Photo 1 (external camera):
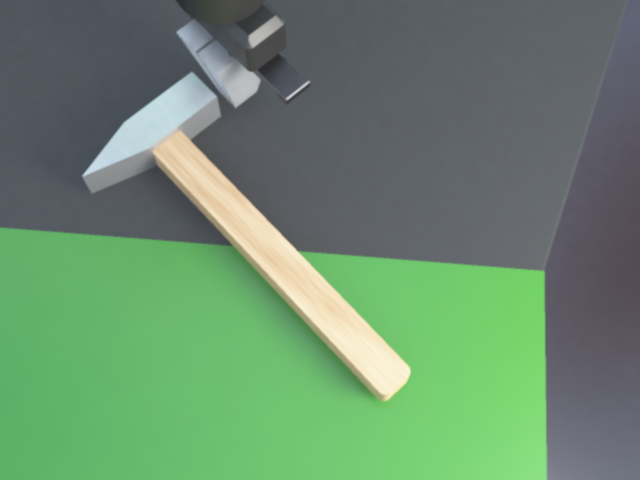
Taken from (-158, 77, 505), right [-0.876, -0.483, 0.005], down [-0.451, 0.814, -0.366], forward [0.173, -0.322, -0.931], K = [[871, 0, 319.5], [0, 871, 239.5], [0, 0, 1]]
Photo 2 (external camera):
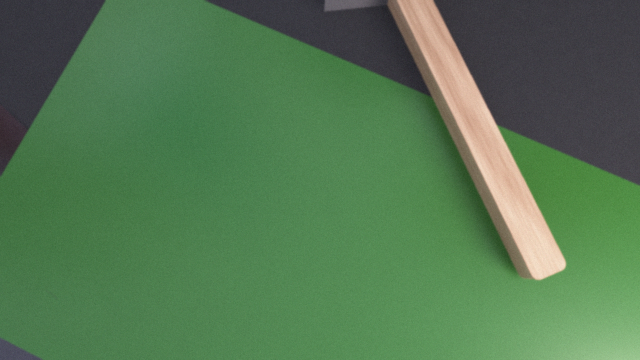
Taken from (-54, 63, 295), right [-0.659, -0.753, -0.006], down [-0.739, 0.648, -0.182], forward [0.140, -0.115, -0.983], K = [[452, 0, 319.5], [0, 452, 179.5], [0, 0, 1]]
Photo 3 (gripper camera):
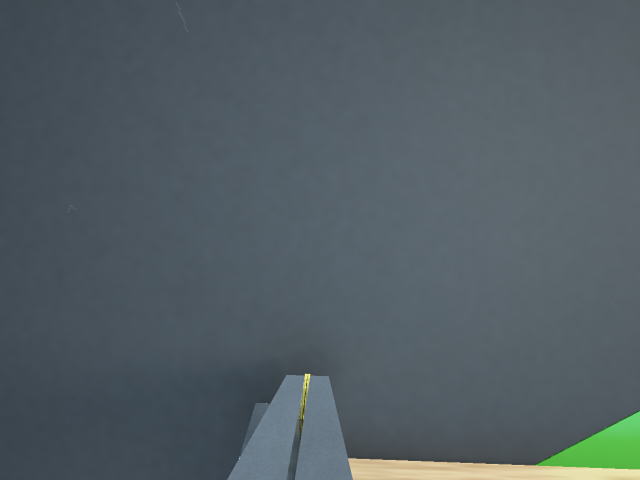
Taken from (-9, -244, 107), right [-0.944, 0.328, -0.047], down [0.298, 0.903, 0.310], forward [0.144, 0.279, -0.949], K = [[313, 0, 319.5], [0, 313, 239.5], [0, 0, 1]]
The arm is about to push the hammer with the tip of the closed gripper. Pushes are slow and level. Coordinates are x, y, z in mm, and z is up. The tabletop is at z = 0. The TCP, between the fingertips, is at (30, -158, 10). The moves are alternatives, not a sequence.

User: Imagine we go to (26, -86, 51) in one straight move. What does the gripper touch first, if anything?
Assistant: The hammer

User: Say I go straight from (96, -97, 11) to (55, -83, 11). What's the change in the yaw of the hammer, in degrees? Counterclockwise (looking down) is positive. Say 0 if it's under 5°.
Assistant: 25

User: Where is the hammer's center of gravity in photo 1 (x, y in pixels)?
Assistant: (173, 145)

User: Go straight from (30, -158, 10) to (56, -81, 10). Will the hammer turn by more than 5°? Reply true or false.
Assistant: true

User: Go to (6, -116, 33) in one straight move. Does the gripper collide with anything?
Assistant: Yes

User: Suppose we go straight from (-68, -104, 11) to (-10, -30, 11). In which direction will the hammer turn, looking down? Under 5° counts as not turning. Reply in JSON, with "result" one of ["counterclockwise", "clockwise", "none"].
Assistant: {"result": "clockwise"}

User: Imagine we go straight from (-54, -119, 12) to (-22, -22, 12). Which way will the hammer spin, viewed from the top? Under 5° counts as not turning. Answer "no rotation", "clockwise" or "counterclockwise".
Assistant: clockwise

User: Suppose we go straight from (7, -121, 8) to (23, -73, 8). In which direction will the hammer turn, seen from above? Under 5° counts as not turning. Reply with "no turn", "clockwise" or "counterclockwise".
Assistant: clockwise

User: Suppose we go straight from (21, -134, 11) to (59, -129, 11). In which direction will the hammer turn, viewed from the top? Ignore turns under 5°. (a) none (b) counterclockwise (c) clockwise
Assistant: b
